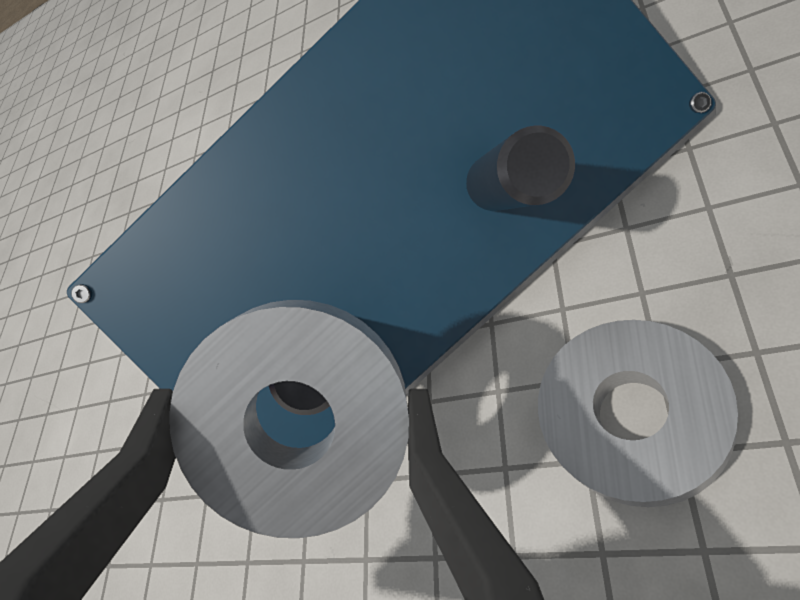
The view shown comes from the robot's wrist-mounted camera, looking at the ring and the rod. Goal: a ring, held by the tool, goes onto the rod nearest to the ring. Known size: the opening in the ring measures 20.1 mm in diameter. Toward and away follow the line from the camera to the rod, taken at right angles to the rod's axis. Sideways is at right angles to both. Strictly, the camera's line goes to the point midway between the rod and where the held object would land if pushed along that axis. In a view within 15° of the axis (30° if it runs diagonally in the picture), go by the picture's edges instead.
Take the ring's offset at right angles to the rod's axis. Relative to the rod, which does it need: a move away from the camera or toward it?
toward
